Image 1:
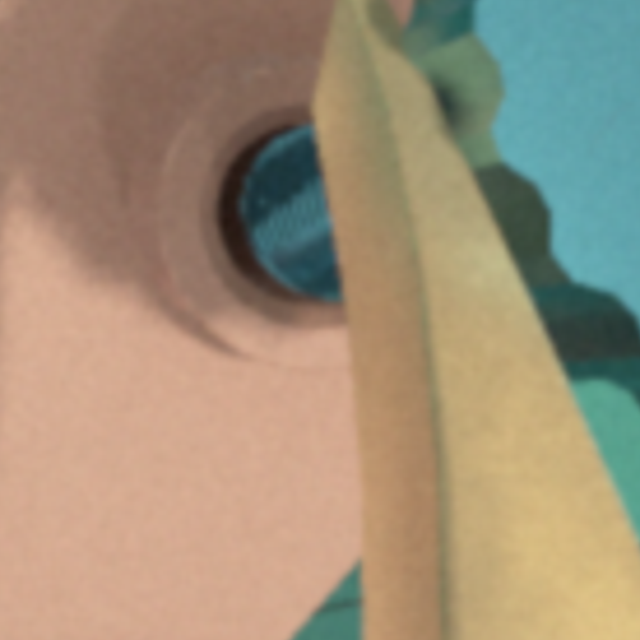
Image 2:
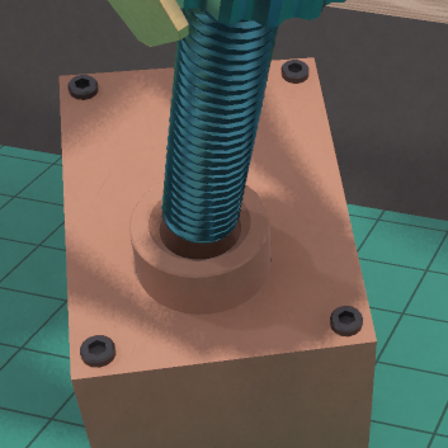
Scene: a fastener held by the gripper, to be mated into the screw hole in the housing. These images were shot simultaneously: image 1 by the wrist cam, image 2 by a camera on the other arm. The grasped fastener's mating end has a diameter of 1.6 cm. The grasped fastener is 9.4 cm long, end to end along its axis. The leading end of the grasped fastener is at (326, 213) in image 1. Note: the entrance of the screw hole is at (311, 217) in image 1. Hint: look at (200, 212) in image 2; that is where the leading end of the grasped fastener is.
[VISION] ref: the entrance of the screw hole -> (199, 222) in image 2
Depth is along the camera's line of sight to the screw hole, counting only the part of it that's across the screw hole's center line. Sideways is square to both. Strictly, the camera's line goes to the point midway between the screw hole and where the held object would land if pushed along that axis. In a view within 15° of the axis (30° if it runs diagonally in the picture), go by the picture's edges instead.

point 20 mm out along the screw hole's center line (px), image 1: (378, 249)
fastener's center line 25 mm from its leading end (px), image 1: (415, 187)
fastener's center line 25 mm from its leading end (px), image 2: (211, 140)
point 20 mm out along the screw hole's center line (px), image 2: (192, 154)
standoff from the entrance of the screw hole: 3.9 mm
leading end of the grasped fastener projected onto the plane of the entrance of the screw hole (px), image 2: (201, 224)
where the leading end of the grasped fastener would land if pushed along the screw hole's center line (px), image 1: (314, 208)
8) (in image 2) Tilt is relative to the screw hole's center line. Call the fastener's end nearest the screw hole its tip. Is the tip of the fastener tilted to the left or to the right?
The tip is tilted to the left.
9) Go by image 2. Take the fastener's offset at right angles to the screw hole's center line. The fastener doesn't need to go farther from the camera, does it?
Yes, it does.
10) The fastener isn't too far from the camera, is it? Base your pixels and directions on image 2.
No, it isn't.
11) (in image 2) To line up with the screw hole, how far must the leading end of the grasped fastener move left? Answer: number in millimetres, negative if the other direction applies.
0.4
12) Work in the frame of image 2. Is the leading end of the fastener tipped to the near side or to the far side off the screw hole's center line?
far side
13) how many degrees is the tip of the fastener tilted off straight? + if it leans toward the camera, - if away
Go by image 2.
-10°
